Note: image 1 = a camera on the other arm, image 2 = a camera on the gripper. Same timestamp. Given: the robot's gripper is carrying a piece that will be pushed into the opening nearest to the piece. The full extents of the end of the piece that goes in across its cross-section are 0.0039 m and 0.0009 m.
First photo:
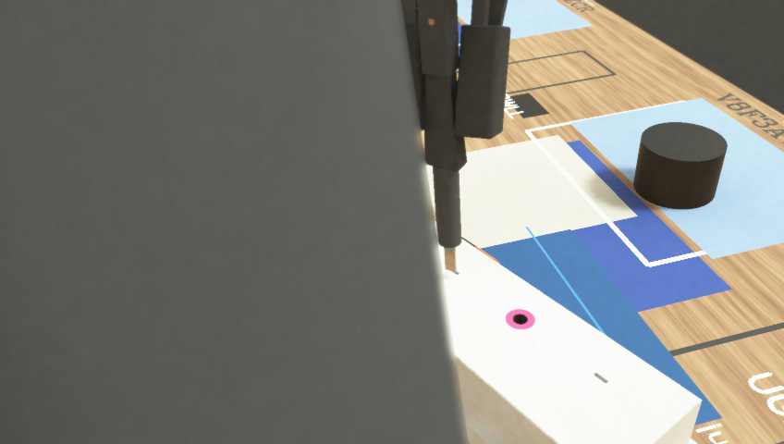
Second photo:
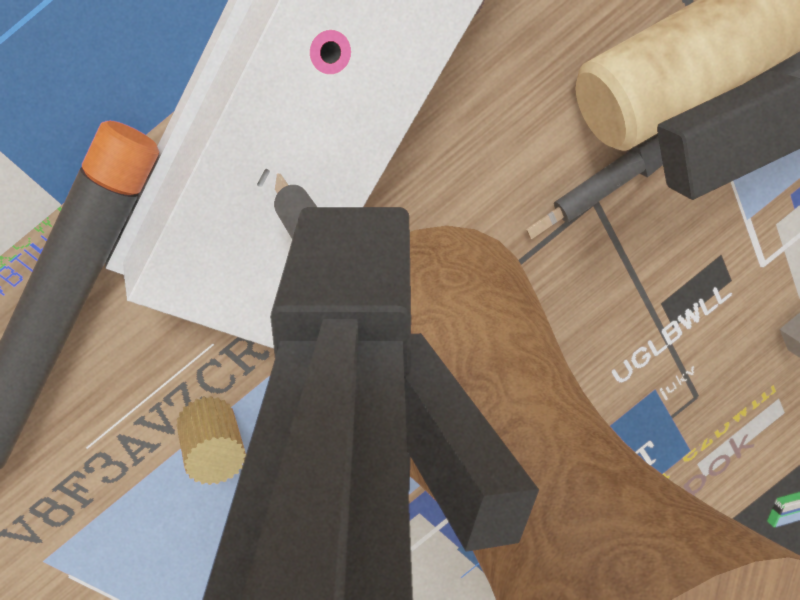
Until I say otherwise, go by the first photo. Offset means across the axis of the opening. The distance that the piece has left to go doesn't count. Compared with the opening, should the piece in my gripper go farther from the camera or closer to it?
It should go farther from the camera.

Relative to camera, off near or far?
Near

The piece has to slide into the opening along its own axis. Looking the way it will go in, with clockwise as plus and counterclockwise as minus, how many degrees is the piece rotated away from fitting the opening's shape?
-21°

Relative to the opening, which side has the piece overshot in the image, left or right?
Left

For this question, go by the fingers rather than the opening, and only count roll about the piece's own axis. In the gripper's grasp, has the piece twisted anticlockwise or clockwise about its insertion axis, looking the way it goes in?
Clockwise

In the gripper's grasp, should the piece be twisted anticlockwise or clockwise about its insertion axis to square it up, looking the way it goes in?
Anticlockwise

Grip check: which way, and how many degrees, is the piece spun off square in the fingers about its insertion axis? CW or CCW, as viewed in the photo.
CW 13°
